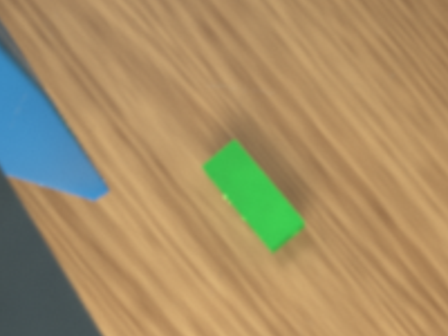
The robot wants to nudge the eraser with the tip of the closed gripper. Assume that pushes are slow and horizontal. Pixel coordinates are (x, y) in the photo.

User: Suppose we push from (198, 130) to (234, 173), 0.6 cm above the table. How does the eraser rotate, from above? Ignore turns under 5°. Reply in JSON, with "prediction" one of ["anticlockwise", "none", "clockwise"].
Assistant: {"prediction": "none"}
